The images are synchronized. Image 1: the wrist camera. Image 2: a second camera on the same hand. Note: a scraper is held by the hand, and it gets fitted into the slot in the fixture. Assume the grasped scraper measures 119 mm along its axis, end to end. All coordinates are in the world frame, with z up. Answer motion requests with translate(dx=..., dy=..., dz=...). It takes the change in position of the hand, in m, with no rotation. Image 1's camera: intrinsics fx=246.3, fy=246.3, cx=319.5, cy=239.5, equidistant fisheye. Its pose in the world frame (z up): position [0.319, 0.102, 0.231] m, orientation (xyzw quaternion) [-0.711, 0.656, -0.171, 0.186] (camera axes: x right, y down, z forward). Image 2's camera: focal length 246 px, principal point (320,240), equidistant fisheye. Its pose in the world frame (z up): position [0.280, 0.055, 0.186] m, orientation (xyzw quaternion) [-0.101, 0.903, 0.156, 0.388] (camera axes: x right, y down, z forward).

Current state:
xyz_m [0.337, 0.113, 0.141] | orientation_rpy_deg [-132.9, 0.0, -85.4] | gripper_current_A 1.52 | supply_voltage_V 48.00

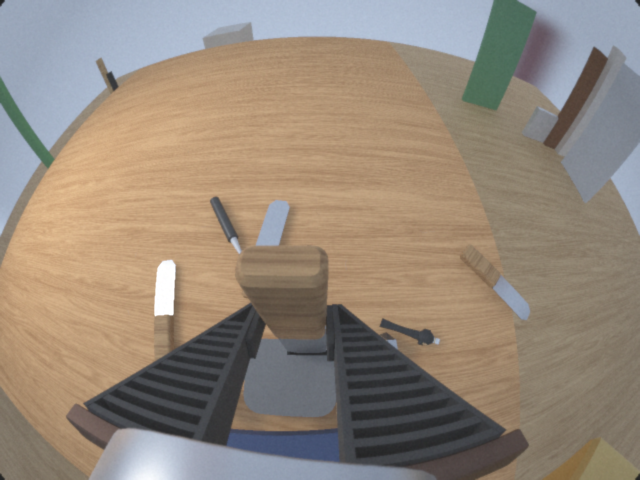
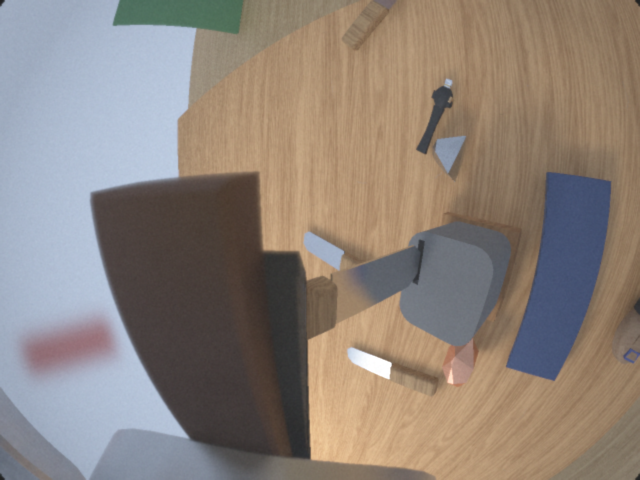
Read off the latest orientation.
[-132.9, 0.0, -85.4]
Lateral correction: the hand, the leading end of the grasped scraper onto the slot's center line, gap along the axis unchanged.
translate(dx=0.000, dy=0.000, dz=0.000)
